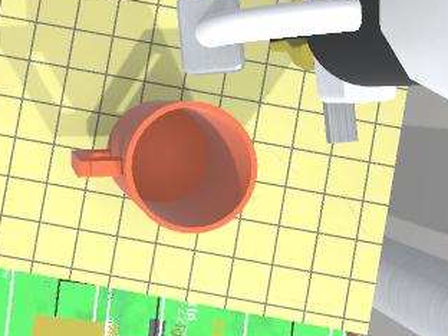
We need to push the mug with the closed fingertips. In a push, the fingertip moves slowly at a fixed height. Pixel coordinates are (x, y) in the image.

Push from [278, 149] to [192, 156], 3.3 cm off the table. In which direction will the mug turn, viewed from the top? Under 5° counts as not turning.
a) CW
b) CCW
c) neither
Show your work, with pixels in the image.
In the image, it goes mostly left.
The center of mass is at [162, 158].
The push's line passes through the center of mass.
Pushing left, through the center of mass, slides it with almost no turn.
Answer: c
